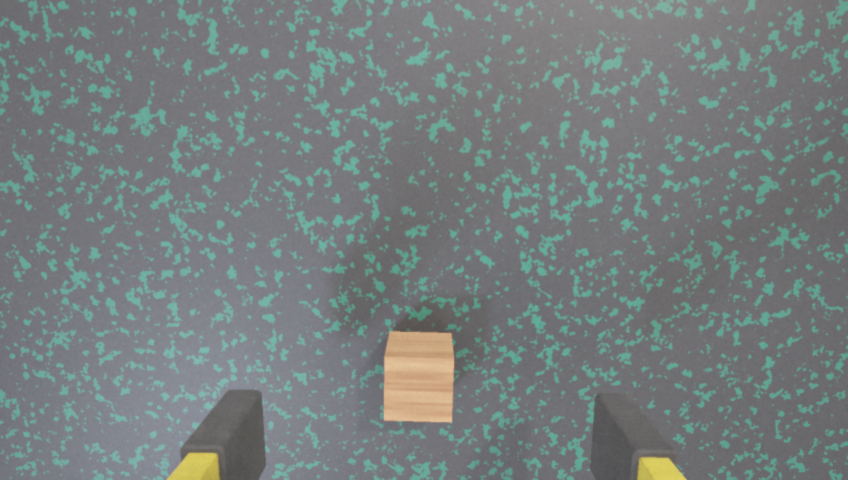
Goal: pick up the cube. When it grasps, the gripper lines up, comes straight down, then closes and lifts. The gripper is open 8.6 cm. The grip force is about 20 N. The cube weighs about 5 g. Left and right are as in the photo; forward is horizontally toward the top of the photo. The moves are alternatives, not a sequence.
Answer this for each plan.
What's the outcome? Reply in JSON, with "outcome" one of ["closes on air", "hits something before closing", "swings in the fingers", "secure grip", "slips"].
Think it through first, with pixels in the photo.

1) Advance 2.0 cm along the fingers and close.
Open fingertips: (285, 392) and (571, 395)
Their height above the table: 1.7 cm
Way in: clear.
The fingers overlap it by 0.3 cm from their tips.
Width at the pads: 2.0 cm
Once gripped, the pads press on it head-on.
Weight: about 5 g
Center of mass: (419, 374), 0.2 cm horizontally from the middle of where it's gripped
The pads can hold that.
Answer: {"outcome": "secure grip"}

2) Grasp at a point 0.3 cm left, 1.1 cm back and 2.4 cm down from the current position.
Open fingertips: (282, 420) and (556, 422)
Their height above the table: 1.3 cm
Way in: clear.
The fingers overlap it by 0.7 cm from their tips.
Width at the pads: 1.9 cm
Once gripped, the pads press on it head-on.
Weight: about 5 g
Center of mass: (419, 374), 0.8 cm horizontally from the middle of where it's gripped
The pads can hold that.
Answer: {"outcome": "secure grip"}

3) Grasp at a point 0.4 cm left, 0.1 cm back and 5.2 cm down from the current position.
Open fingertips: (299, 353) and (536, 355)
Their height above the table: -1.5 cm
Way in: a finger hits the table at (548, 344).
Answer: {"outcome": "hits something before closing"}

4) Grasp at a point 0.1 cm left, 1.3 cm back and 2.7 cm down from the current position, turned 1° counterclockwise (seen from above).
Open fingertips: (289, 423) and (559, 421)
Their height above the table: 1.1 cm
Way in: clear.
The fingers overlap it by 1.0 cm from their tips.
Width at the pads: 1.9 cm
Once gripped, the pads press on it head-on.
Weight: about 5 g
Center of mass: (419, 374), 0.9 cm horizontally from the middle of where it's gripped
The pads can hold that.
Answer: {"outcome": "secure grip"}

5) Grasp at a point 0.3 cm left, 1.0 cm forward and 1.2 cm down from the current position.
Open fingertips: (265, 372) and (569, 377)
Their height above the table: 2.5 cm
Way in: clear.
Between the pads: nothing. They close 0.5 cm short of it.
Answer: {"outcome": "closes on air"}

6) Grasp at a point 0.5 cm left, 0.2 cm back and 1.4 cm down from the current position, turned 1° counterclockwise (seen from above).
Open fingertips: (261, 412) and (557, 410)
Their height above the table: 2.3 cm
Way in: clear.
Between the pads: nothing. They close 0.3 cm short of it.
Answer: {"outcome": "closes on air"}
